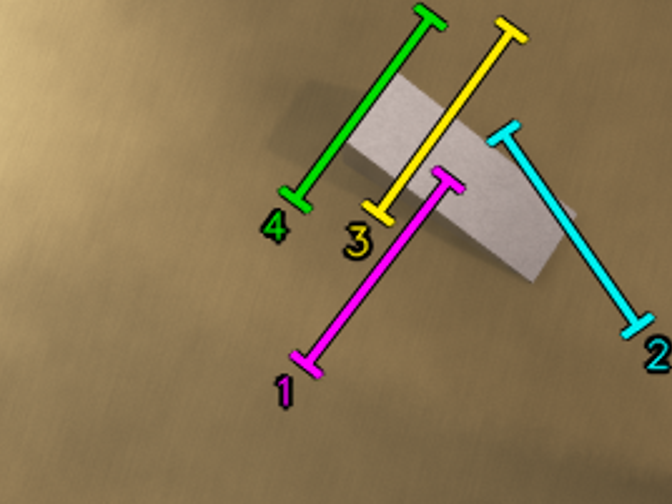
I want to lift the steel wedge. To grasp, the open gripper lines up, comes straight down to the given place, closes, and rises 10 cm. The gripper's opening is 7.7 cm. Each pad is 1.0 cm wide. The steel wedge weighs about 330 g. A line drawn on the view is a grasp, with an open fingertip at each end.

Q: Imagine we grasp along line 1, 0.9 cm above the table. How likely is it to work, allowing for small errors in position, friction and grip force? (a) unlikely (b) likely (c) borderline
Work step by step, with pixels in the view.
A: Open fingertips: (306, 364) and (448, 180)
Way in: a finger hits the steel wedge at (448, 151).
Answer: a
